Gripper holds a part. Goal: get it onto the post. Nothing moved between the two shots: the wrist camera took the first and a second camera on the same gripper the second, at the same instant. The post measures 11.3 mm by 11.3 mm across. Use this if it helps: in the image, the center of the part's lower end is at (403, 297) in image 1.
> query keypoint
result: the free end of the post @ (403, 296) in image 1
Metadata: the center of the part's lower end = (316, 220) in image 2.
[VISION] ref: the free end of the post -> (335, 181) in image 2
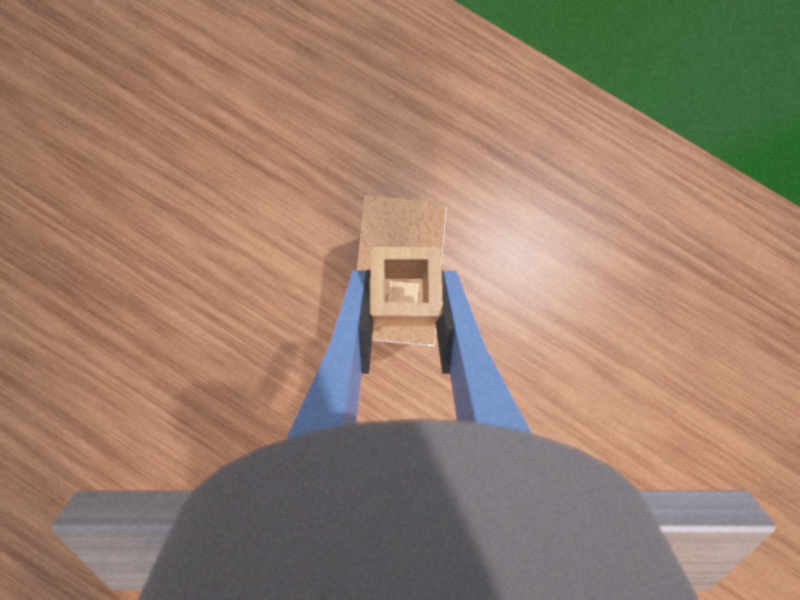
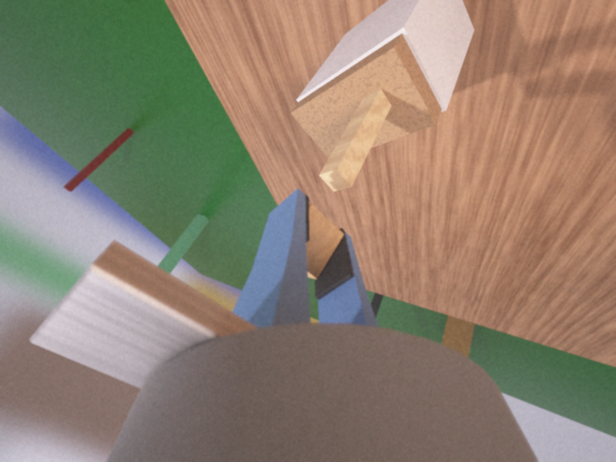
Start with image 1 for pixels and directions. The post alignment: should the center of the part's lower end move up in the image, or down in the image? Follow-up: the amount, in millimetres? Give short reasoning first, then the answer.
Leading end at (403, 297), post at (403, 296)
Gap along the axis ≈ 23.4 mm
Pushed straight on, it lands at (402, 300)
Its miss has a component of 3.3 px down in the image
Scale that way ≈ 2.56 px/mm
Offset = 3.3 / 2.56 = 1.3 mm
=> 1.3 mm up
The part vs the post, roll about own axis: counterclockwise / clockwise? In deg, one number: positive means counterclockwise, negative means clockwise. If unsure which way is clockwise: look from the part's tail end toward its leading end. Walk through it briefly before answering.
Across its leading end, its midline runs from (374, 297) to (433, 297)
Matched to the post, that would run from (374, 294) to (433, 300)
So it's rolled about 5° counterclockwise
=> 5
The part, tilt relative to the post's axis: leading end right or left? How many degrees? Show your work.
Leading end at (403, 297)
20 mm back along its center line: (406, 282)
If it were straight, that would be at (404, 293)
The difference has a component of 1.2 px right
At about 3.62 px/mm, that's 1.2 / 3.62 = 0.3 mm
Its tail end leans asin(0.3 / 20) = 1° that way, so its leading end points left
=> 1° left
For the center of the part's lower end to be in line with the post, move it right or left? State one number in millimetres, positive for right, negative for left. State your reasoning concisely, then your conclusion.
Leading end at (403, 297), post at (403, 296)
Gap along the axis ≈ 23.4 mm
Pushed straight on, it lands at (402, 300)
Its miss has a component of 0.4 px left
Scale that way ≈ 2.57 px/mm
Offset = 0.4 / 2.57 = 0.2 mm
=> 0.2
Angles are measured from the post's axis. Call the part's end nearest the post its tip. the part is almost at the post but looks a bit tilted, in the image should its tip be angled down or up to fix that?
its tip should be angled up.
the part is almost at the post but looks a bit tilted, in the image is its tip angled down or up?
its tip is angled down.
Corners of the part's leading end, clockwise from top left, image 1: (374, 268), (432, 268), (433, 326), (373, 326)
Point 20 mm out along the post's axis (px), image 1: (404, 293)
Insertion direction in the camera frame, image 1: [0.00, 0.05, 1.00]
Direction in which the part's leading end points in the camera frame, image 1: [-0.02, 0.21, 0.98]
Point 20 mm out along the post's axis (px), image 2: (317, 214)
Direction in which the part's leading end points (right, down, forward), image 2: [0.53, -0.79, 0.32]
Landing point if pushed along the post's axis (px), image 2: (337, 180)
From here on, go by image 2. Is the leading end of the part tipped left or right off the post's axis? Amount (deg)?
5° right
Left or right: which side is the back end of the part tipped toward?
Left
